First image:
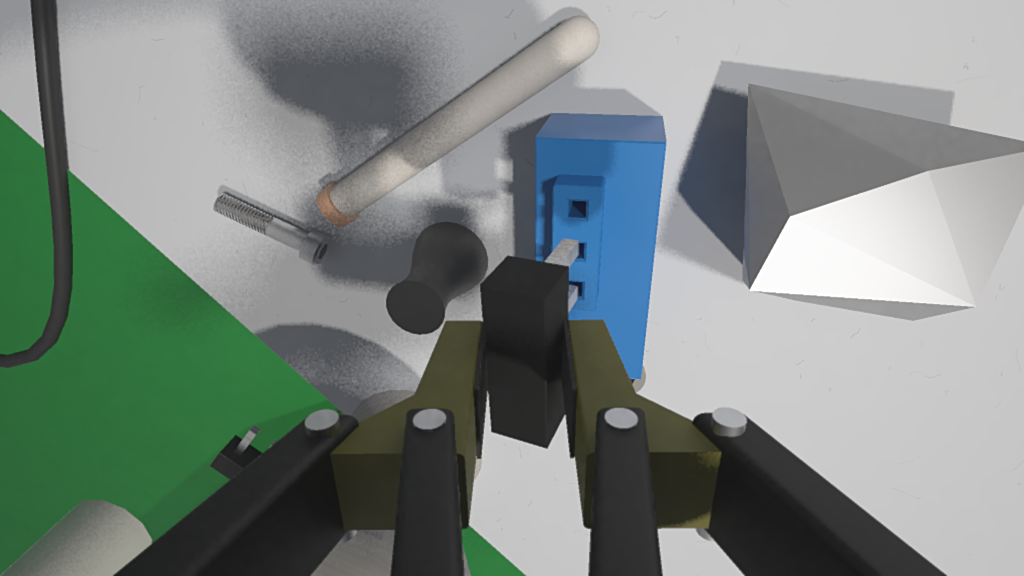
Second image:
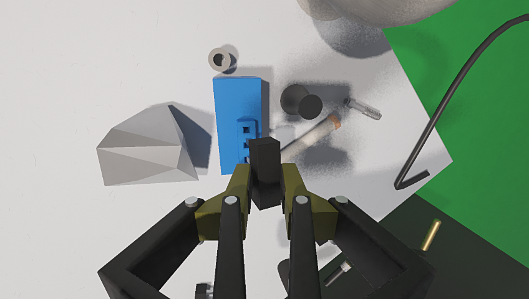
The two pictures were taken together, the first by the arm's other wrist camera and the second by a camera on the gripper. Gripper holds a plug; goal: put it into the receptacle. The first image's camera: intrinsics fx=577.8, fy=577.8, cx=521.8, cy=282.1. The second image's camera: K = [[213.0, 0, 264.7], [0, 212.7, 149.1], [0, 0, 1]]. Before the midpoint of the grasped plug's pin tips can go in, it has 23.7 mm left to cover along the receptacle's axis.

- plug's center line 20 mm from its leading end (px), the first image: [539, 337]
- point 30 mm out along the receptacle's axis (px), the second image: [252, 161]
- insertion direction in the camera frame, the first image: [0.18, -0.45, 0.87]
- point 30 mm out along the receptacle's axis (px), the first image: [561, 304]
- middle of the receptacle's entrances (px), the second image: [247, 145]
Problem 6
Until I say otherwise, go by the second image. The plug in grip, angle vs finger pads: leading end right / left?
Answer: left
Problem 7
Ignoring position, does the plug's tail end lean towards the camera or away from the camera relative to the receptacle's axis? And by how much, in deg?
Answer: 1° towards
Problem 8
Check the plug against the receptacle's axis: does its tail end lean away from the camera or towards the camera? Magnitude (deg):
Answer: 1° towards
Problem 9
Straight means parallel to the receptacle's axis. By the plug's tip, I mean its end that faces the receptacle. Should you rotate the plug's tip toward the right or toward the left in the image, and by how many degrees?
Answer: Toward the right, 13°
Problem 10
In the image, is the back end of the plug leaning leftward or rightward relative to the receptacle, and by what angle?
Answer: Rightward, 13°
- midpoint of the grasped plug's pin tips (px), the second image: [249, 158]
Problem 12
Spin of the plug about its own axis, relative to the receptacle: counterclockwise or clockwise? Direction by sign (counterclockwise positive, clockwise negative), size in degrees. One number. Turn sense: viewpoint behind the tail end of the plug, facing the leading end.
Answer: 0
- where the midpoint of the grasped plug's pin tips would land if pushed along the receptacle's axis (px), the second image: [245, 145]
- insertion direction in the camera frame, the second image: [-0.18, -0.36, 0.92]
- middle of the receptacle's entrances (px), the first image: [575, 251]
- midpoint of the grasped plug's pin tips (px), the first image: [570, 291]
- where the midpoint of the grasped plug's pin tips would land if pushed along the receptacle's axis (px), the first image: [579, 251]
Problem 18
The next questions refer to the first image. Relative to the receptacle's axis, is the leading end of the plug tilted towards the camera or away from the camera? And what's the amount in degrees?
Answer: 6° towards
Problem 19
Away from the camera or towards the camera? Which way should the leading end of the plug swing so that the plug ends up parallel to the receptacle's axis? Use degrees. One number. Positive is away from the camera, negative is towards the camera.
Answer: 6
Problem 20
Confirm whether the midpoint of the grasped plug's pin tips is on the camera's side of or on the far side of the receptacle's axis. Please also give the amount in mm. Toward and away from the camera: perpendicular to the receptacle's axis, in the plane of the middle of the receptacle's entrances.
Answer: 0.3 mm to the camera's side
